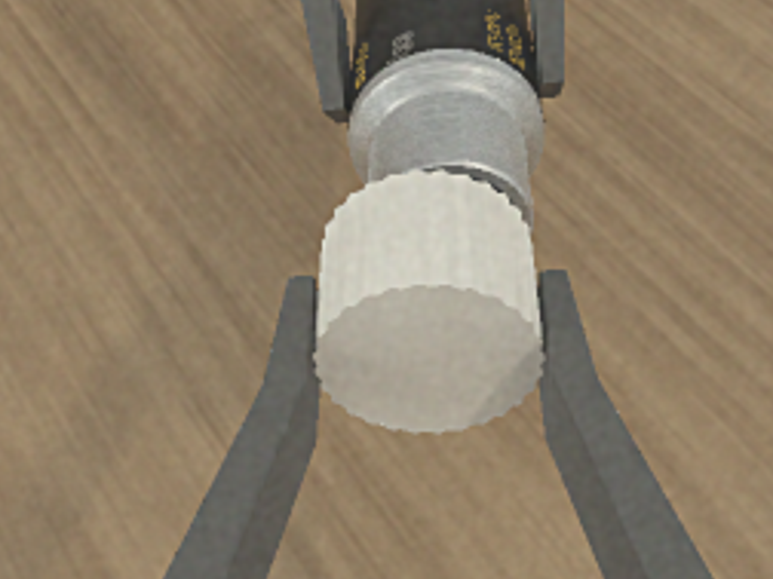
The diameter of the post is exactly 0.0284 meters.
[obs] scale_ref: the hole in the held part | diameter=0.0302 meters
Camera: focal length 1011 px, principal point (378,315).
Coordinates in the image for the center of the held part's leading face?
(426,251)

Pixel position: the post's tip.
(450,228)

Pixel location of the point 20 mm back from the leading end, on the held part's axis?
(428,342)

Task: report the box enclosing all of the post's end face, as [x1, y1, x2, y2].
[370, 165, 530, 284]

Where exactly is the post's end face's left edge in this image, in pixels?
(370,231)

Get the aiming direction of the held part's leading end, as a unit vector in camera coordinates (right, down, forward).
[0.02, -0.73, 0.68]

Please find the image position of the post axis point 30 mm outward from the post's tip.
(456,363)

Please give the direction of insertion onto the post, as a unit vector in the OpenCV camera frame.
[0.02, -0.73, 0.68]

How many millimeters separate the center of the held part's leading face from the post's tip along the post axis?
7 mm

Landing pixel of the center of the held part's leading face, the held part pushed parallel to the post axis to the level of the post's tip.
(425,224)

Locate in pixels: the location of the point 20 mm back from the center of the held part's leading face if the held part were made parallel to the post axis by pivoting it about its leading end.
(428,342)

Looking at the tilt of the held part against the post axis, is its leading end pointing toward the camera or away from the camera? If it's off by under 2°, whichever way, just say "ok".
ok

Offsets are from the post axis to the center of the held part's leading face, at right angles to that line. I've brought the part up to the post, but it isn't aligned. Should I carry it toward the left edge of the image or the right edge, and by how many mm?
The right edge, 4 mm

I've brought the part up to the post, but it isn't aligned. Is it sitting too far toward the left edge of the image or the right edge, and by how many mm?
The left edge, 4 mm

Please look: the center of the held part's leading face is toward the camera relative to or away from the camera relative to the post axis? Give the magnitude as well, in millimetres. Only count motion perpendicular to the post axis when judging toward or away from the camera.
toward, 1 mm
